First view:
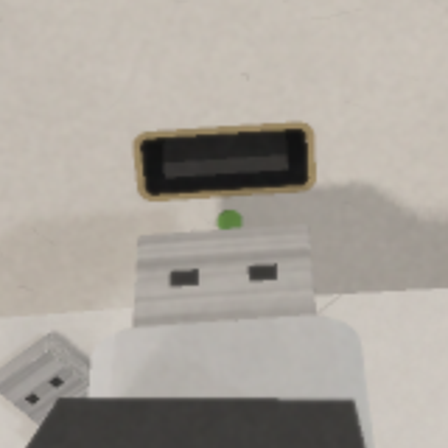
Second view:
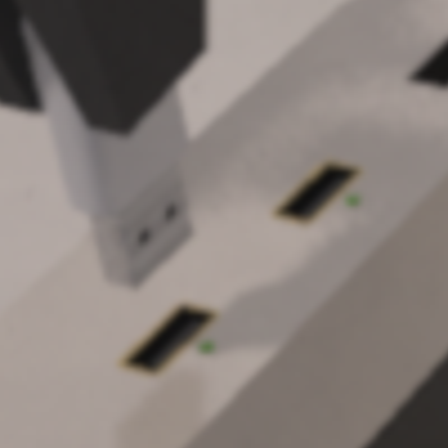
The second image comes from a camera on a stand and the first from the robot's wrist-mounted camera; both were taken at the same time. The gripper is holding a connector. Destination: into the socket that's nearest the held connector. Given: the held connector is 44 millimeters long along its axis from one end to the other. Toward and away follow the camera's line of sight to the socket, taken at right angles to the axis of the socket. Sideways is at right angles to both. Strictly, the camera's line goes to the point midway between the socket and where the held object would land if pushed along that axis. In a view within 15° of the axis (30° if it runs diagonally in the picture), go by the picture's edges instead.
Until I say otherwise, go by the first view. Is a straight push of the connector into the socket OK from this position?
Yes. It's lined up and straight, so push it straight in.
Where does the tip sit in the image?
(225, 253)
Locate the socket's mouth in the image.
(225, 161)
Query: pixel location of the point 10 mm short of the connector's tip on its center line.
(226, 341)
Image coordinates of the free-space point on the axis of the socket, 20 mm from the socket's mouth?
(226, 320)
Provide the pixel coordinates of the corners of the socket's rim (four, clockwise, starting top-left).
(139, 138), (306, 127), (309, 185), (145, 195)
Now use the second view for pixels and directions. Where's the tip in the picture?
(150, 259)
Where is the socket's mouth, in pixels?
(169, 338)
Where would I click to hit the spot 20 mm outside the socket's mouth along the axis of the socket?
(136, 204)
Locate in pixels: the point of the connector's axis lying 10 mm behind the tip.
(134, 189)
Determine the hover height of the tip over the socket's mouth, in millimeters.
12.1 mm
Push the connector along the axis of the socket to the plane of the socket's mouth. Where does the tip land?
(169, 339)
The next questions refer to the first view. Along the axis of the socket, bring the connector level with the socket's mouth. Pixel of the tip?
(224, 163)
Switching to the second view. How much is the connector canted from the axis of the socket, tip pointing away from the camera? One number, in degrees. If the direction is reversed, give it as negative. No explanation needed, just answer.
-0.2
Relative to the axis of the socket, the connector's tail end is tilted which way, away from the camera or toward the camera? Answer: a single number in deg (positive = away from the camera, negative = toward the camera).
0.2
